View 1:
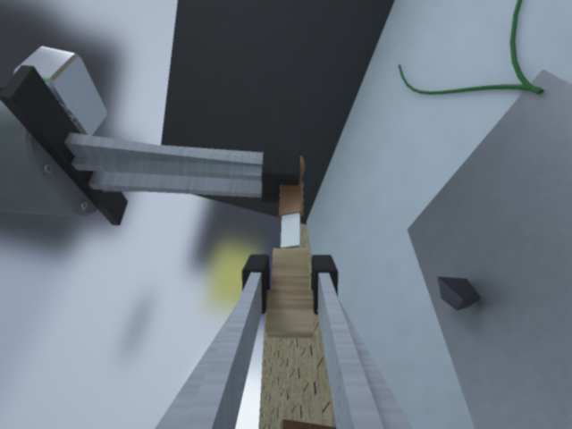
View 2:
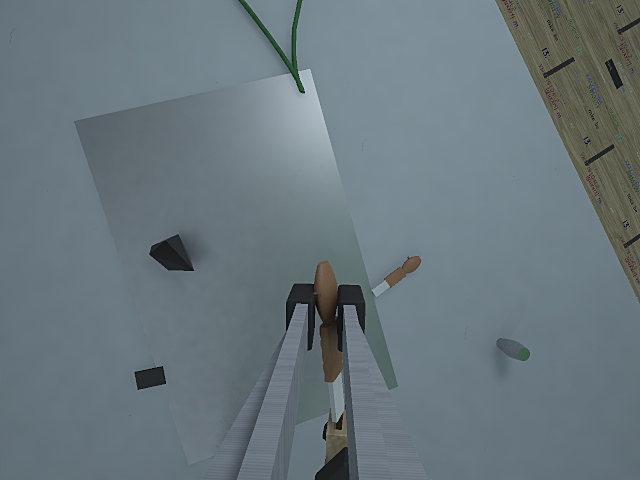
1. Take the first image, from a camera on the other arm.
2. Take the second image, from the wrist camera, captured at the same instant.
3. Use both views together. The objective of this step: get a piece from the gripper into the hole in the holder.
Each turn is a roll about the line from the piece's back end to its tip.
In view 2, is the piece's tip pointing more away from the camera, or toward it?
away
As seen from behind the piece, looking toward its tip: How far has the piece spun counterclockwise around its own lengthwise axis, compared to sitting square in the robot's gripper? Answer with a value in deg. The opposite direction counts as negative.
-22.7
